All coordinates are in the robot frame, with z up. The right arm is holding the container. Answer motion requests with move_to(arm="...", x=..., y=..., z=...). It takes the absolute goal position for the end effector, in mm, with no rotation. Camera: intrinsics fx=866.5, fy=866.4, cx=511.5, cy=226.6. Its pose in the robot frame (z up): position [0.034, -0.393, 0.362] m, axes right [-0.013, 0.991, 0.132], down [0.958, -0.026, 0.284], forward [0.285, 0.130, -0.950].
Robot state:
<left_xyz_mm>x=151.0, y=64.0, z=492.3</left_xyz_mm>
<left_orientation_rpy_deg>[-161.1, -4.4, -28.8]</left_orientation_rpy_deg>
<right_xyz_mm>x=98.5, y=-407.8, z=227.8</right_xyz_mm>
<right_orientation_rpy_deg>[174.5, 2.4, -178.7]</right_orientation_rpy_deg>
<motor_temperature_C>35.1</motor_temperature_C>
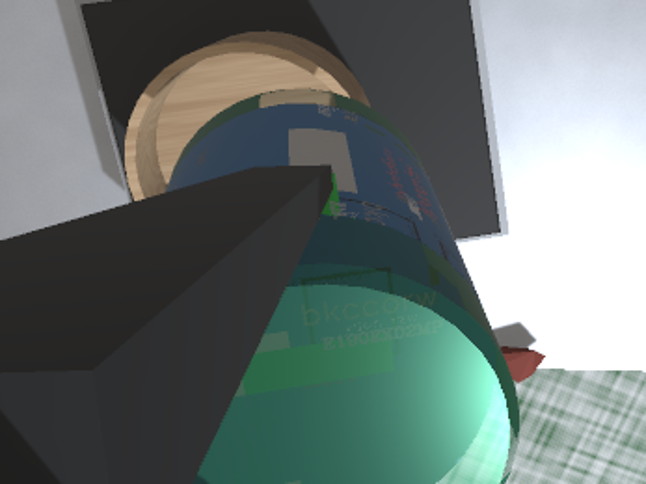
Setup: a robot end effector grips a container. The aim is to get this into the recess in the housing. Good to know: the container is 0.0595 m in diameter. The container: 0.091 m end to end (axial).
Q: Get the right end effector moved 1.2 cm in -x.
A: move_to(arm="right", x=86.5, y=-407.8, z=227.8)

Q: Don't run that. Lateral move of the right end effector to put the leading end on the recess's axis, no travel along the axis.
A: move_to(arm="right", x=99.4, y=-428.0, z=227.8)
